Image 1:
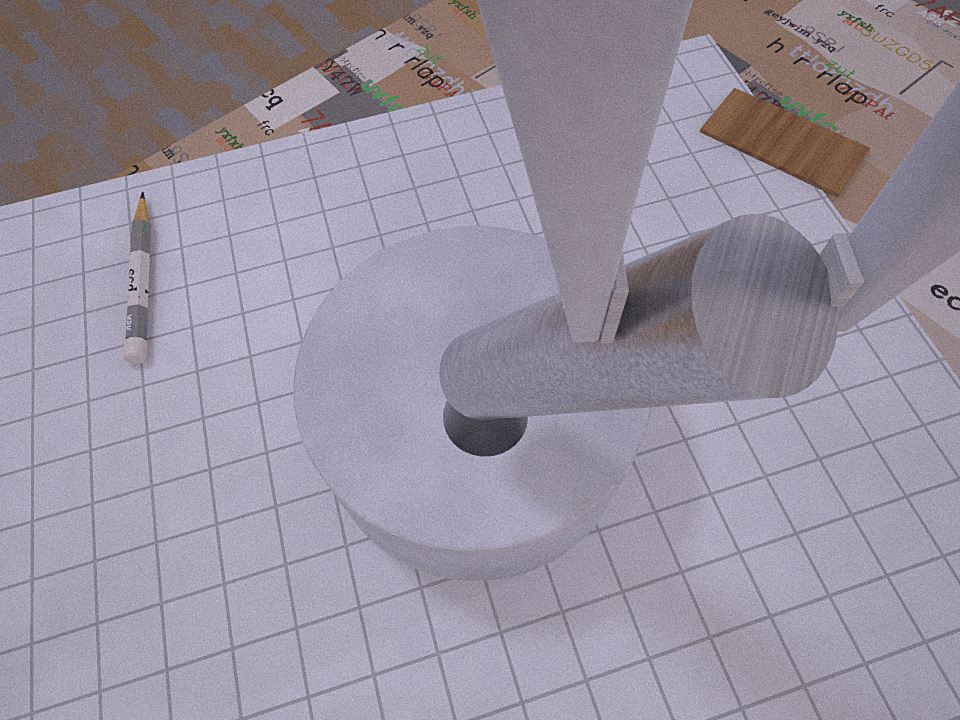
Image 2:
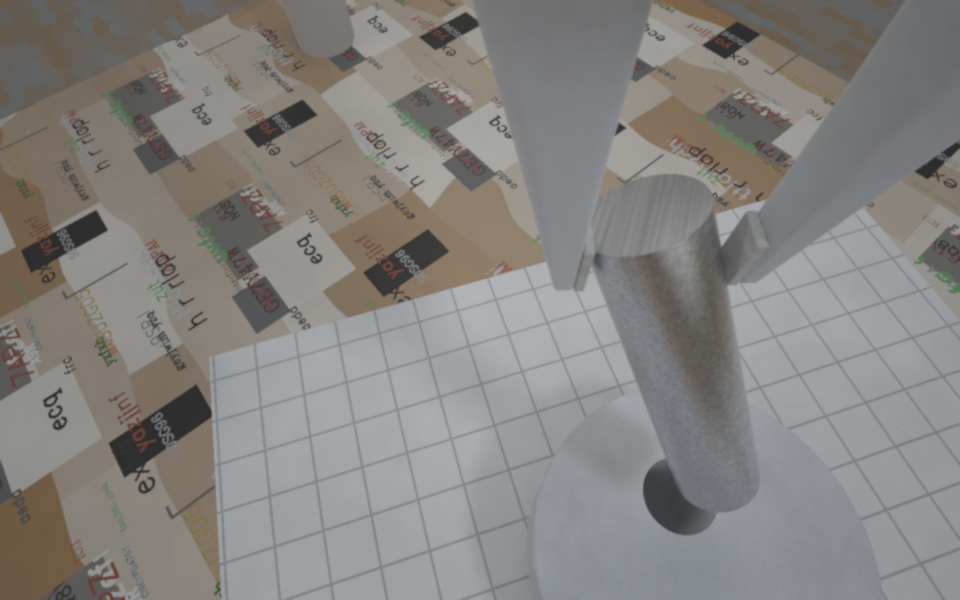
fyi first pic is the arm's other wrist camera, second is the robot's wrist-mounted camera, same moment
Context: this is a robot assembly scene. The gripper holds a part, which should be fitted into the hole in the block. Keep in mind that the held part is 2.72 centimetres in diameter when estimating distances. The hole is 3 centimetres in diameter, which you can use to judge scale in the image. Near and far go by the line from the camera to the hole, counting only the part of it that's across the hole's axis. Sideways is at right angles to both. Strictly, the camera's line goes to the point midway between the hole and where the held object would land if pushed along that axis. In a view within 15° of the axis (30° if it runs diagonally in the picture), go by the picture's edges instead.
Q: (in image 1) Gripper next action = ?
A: Swing the part's back end 22 deg to the left and 22 deg away from the viewer, pivoting on its leading end. Shift the part 2.5 mm away from the viewer. Then guide it straight in.
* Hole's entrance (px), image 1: (485, 416)
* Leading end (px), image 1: (482, 374)
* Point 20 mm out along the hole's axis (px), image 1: (484, 392)
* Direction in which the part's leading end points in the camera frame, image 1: [-0.36, 0.12, 0.93]
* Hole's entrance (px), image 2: (680, 495)
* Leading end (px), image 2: (715, 473)
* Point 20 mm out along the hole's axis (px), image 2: (697, 488)
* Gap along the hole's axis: 38.3 mm
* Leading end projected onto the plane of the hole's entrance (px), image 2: (679, 488)
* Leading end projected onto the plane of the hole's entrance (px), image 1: (484, 422)

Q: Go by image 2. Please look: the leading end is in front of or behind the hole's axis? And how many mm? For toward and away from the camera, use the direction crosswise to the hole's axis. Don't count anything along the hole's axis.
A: Behind, 1.1 mm

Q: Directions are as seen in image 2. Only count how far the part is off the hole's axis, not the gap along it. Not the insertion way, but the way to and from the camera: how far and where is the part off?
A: 1.1 mm too far from the camera
